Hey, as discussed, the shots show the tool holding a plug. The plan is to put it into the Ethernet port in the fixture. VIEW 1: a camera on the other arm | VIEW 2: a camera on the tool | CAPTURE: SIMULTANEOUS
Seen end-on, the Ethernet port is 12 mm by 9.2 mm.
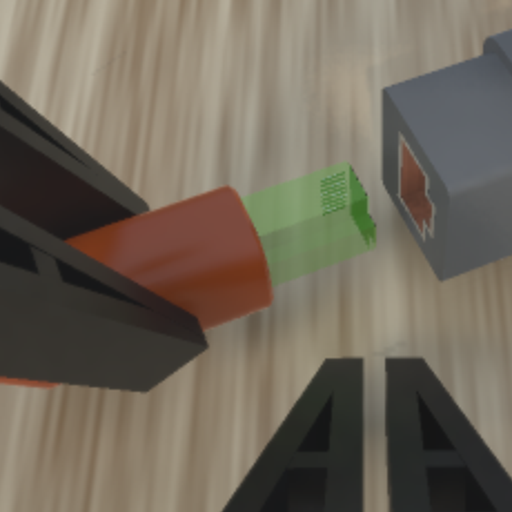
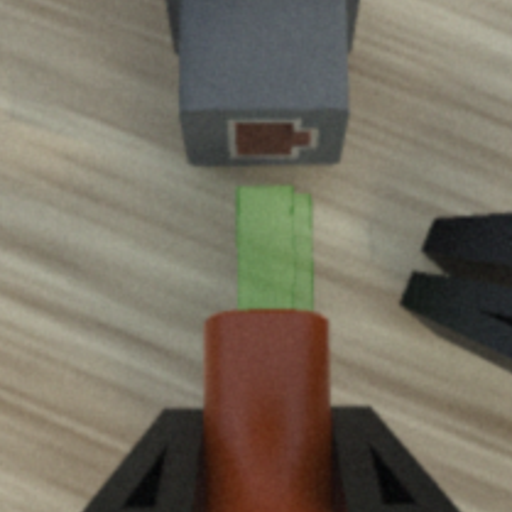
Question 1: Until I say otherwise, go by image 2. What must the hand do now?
It's lined up and straight, so slide it straight in.
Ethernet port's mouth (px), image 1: x=412, y=187
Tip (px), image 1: x=359, y=206
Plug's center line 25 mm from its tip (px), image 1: x=178, y=271
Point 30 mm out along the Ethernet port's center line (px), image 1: x=199, y=264
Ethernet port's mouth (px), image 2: x=264, y=139
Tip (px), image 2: x=265, y=199
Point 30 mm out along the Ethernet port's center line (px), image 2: x=266, y=382
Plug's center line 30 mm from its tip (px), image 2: x=267, y=448
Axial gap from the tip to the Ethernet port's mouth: 7.8 mm
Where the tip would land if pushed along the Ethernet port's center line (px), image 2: x=264, y=138
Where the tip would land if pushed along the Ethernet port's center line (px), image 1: x=412, y=187
